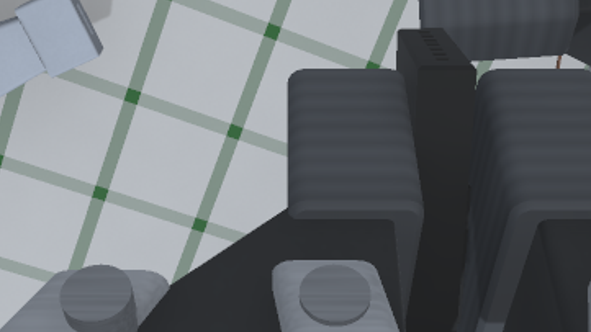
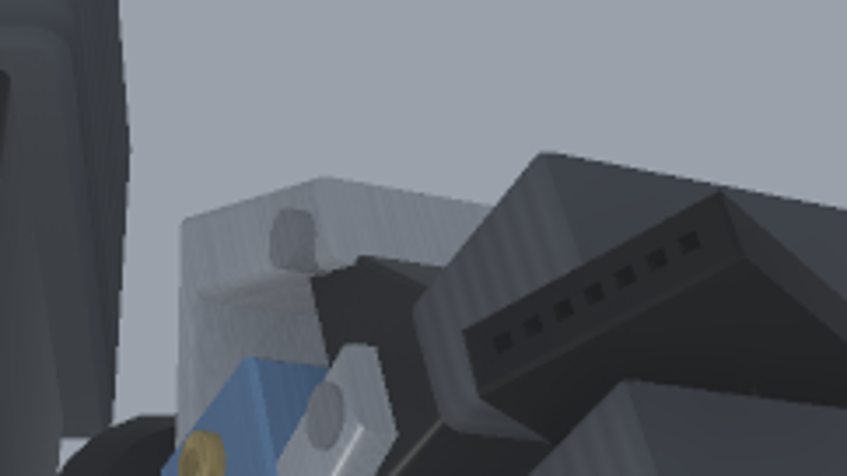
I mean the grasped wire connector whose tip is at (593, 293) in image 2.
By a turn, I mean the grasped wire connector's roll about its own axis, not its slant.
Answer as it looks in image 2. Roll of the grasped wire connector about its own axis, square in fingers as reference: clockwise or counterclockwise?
clockwise
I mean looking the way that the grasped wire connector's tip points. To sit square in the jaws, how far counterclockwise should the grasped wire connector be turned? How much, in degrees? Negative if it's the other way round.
-2
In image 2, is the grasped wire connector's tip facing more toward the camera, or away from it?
toward
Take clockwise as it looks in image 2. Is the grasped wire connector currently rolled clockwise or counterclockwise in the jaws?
clockwise
